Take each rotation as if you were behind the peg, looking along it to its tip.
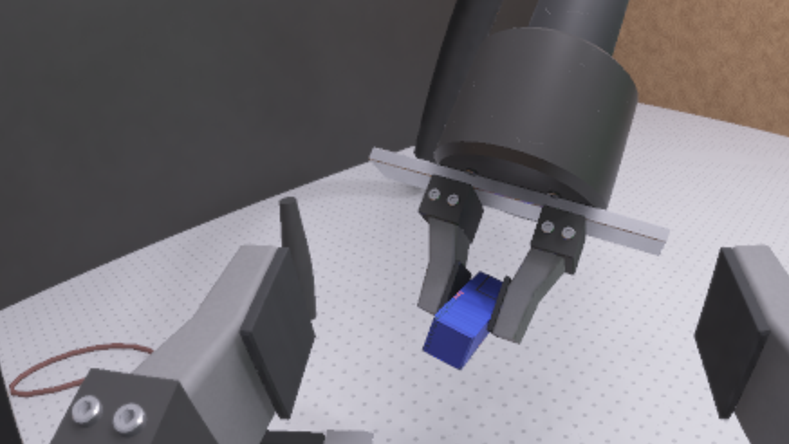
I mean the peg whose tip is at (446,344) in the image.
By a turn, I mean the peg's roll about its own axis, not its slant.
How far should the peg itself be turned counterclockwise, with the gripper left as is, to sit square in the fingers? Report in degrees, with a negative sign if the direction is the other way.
-9
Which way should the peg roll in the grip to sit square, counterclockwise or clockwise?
clockwise
